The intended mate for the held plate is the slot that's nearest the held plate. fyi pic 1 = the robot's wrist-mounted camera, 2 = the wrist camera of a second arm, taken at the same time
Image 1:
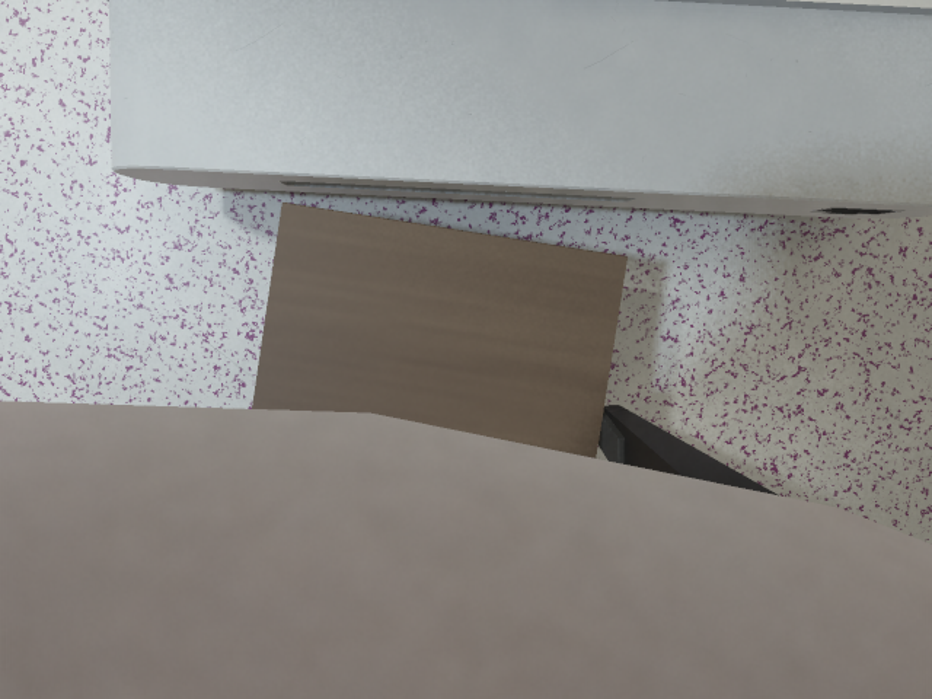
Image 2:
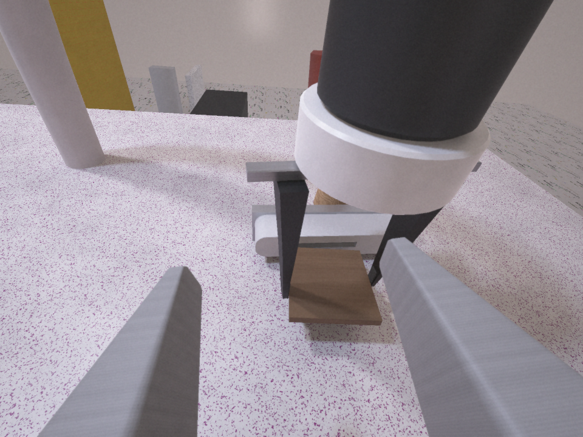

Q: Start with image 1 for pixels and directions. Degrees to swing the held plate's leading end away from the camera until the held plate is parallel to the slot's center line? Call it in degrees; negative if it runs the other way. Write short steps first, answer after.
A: If it were straight, the held plate would be seen about 87° from end-on
It's seen about 82° from end-on
Its tail end leans 87 - 82 = 5° towards the camera, so its leading end points away from the camera
Answer: -5
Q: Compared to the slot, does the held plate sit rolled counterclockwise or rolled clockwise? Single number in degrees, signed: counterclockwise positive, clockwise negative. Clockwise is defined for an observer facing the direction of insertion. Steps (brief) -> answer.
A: Across its leading end, its midline runs from (286, 204) to (623, 257)
Matched to the slot, that would run from (286, 204) to (623, 257)
So it's rolled about 0°
Answer: 0
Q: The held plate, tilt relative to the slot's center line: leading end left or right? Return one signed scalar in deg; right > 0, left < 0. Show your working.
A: Leading end at (456, 231)
30 mm back along its center line: (431, 392)
If it were straight, that would be at (449, 392)
The difference has a component of 17.3 px left
At about 5.35 px/mm, that's 17.3 / 5.35 = 3.2 mm
Its tail end leans asin(3.2 / 30) = 6° that way, so its leading end points right
Answer: 6
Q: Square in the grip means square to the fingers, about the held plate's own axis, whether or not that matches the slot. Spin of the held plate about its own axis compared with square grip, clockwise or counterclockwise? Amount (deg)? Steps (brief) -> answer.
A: Across its leading end, its midline runs from (286, 204) to (623, 257)
Square in the fingers, that would run from (286, 205) to (624, 257)
So it's rolled about 1° clockwise
Answer: Clockwise, 1°
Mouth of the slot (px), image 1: (457, 191)
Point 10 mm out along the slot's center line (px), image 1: (455, 246)
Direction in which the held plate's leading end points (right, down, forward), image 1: [0.15, -0.99, -0.02]
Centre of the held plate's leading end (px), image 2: (324, 250)
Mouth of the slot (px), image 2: (322, 245)
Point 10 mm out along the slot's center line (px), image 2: (324, 253)
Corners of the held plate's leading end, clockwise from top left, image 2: (289, 246), (359, 250), (358, 255), (288, 251)
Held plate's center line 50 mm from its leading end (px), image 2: (331, 296)
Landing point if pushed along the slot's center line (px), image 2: (322, 245)
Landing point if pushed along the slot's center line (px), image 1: (457, 191)
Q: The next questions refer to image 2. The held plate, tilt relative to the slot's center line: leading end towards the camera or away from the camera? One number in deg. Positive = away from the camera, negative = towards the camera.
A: 7
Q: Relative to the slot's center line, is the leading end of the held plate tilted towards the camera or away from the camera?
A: Away
